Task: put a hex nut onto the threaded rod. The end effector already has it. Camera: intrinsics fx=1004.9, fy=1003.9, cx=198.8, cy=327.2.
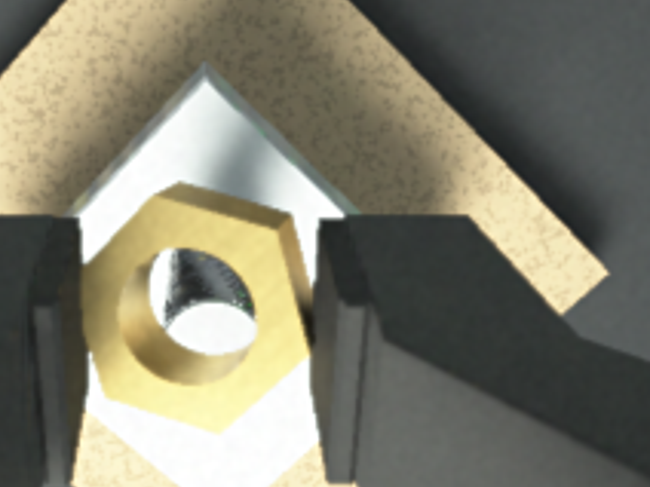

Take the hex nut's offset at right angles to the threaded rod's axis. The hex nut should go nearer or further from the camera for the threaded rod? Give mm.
Further, 8 mm.
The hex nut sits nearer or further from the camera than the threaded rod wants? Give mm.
Nearer, 8 mm.
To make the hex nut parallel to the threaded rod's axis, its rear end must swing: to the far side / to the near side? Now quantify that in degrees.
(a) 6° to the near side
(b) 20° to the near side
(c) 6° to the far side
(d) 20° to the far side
c
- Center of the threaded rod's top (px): [213, 350]
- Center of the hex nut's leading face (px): [211, 292]
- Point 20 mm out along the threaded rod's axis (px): [216, 453]
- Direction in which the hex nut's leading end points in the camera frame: [0.23, -0.26, 0.94]
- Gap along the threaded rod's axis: 8 mm
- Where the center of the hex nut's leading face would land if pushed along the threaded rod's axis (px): [210, 264]
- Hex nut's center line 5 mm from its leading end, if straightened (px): [212, 313]
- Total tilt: 14°
